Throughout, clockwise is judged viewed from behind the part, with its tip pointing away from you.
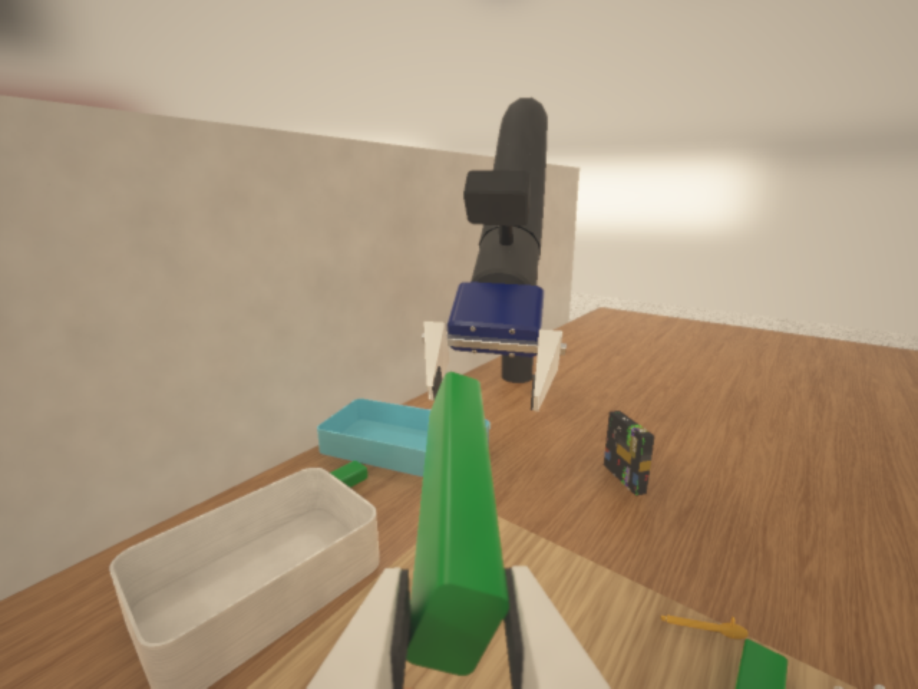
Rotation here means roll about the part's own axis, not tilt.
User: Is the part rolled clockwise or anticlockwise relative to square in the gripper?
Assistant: clockwise
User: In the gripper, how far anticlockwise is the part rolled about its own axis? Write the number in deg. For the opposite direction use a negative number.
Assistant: -21
